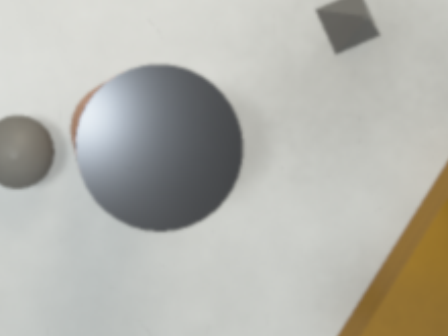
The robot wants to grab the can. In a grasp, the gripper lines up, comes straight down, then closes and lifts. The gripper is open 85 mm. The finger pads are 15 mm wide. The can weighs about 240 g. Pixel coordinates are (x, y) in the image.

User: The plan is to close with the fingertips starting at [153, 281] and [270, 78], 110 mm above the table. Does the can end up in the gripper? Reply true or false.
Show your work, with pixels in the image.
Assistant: Way in: clear.
The fingers overlap it by 24 mm from their tips.
They meet a corner or a slope.
That's too steep for friction to hold.
Answer: false
